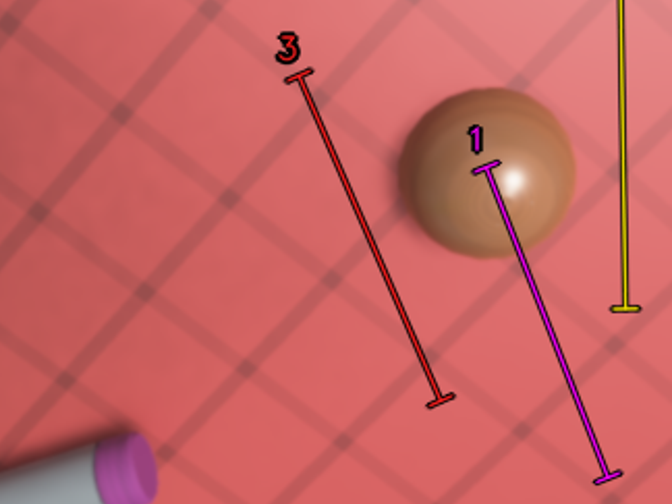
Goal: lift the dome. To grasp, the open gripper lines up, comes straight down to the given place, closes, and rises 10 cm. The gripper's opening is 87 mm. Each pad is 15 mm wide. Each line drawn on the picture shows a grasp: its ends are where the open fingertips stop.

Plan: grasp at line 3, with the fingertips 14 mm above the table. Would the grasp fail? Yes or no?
Yes
